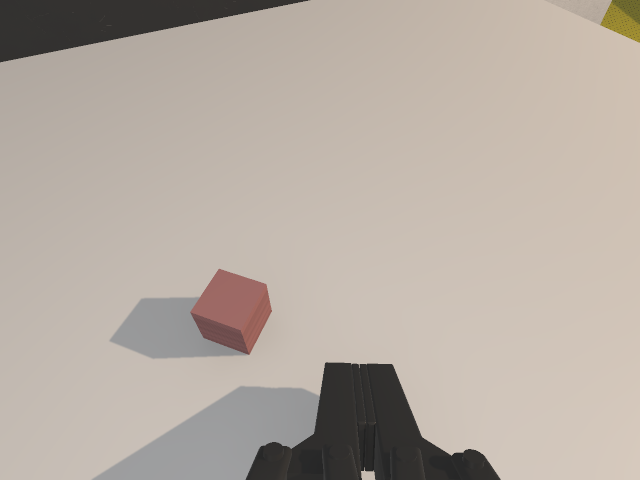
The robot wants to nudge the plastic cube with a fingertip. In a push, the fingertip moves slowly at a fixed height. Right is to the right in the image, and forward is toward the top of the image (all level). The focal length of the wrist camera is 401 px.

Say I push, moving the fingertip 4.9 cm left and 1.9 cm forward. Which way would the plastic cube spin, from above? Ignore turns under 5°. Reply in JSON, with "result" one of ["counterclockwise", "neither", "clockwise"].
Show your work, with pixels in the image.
The push goes from (358, 383) to (226, 334).
In the image, it goes mostly left.
The center of mass is at (234, 311).
The push's line passes below the center of mass.
Pushing left, below the center of mass, turns it clockwise.
Answer: {"result": "clockwise"}

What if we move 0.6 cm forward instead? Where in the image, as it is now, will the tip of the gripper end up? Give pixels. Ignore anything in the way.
(357, 366)
